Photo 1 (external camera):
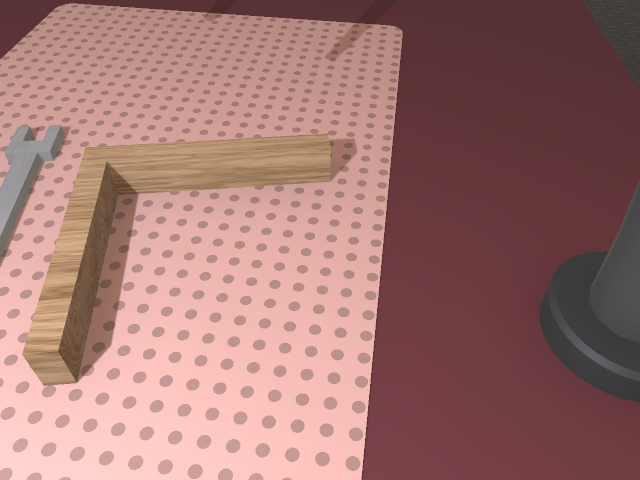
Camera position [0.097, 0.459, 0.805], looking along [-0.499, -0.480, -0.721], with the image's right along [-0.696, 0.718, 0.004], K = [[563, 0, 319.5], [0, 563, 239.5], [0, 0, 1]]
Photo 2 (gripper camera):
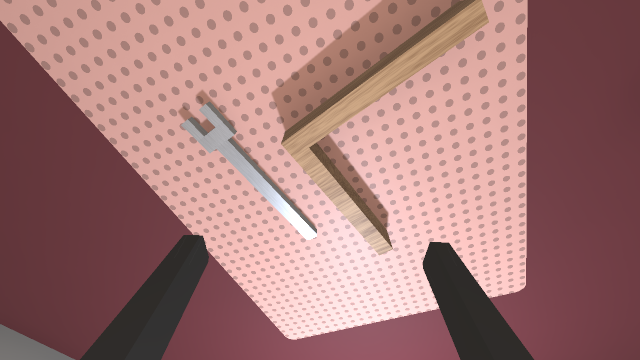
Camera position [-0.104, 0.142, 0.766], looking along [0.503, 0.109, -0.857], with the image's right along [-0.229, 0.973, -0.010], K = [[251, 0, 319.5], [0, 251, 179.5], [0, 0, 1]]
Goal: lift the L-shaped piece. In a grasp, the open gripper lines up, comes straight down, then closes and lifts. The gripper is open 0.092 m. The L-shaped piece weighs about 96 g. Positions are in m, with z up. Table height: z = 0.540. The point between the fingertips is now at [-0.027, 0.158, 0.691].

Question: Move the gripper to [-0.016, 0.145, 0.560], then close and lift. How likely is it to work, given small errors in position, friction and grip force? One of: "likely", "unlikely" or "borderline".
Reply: likely
